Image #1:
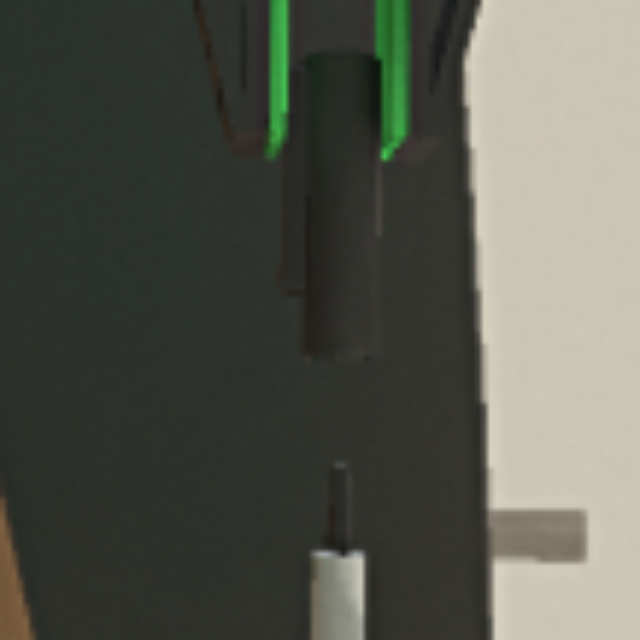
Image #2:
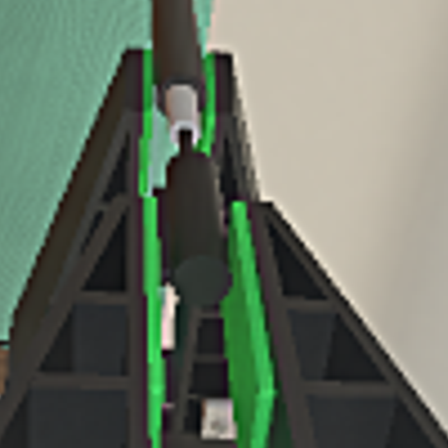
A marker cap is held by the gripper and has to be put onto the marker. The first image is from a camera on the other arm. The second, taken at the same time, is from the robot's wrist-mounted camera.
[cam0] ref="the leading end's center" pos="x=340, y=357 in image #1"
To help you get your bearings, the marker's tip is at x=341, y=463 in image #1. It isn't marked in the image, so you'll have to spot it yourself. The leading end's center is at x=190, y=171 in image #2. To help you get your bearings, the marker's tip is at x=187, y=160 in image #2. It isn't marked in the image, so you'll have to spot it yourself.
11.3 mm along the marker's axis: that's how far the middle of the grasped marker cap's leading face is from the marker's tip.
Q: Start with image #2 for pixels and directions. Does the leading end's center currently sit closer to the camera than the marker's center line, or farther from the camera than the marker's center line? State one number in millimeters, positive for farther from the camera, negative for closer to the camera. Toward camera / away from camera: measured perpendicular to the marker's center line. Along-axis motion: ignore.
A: -4
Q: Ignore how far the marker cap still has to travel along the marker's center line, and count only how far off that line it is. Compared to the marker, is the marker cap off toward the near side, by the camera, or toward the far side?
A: Toward the near side, 4 mm.
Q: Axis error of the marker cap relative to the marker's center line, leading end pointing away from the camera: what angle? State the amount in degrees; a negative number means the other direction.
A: +3
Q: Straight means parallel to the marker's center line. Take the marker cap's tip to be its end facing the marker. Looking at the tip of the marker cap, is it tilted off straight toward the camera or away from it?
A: Away
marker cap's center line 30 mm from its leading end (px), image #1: x=342, y=88
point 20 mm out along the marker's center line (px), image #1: x=346, y=275
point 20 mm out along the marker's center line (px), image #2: x=192, y=222
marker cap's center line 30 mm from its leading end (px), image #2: x=200, y=269
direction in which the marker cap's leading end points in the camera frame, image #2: [0.03, -0.49, 0.87]
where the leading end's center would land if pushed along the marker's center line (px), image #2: x=187, y=138
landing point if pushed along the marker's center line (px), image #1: x=337, y=462
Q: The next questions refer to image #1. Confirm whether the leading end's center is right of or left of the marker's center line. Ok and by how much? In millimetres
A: 0 mm
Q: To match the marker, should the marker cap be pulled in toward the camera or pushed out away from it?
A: Pulled in
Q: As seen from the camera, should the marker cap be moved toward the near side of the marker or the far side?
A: near
